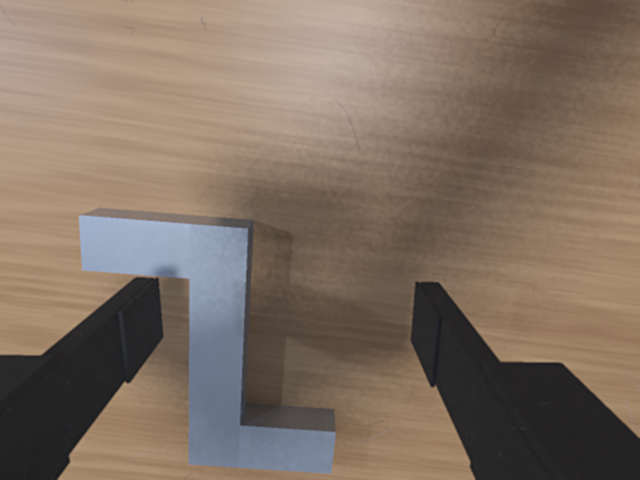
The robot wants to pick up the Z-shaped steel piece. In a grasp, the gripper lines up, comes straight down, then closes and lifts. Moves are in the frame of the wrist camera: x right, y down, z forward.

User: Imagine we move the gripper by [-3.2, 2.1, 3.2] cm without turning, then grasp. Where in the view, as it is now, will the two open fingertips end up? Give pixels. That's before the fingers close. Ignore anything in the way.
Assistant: [114, 345] and [322, 348]

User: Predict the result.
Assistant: The fingers miss it, and close on air.
